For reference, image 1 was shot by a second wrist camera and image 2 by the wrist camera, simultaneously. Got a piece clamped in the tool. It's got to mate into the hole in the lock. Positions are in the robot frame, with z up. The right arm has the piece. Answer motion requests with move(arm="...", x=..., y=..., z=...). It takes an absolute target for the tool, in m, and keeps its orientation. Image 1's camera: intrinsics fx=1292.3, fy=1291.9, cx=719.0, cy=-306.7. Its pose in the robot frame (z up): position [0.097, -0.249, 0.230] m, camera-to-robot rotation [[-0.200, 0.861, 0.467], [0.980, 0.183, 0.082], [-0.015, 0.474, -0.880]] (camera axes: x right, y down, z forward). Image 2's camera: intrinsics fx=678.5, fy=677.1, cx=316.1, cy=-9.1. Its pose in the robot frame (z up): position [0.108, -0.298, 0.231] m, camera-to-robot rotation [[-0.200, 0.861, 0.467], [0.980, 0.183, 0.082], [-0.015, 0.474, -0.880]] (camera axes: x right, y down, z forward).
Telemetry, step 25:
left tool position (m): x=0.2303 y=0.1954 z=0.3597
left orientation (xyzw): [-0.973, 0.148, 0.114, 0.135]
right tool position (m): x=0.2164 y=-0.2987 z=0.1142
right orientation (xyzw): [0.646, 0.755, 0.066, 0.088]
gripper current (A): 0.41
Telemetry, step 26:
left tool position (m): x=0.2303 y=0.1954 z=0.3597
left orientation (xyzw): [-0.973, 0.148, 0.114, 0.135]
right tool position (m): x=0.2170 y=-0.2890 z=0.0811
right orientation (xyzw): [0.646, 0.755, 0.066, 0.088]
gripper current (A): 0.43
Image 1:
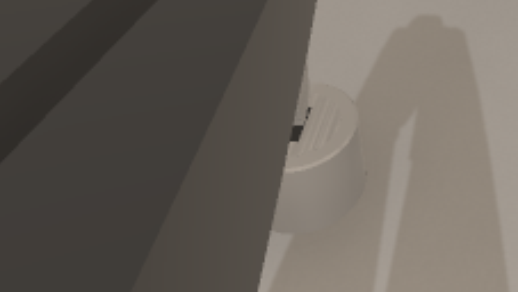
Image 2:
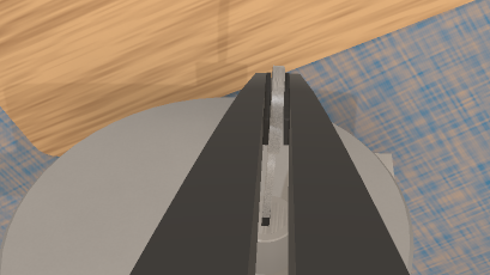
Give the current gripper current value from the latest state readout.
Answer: 0.43 A
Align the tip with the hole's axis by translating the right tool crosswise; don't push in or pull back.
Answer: move(arm="right", x=0.2170, y=-0.2890, z=0.0817)
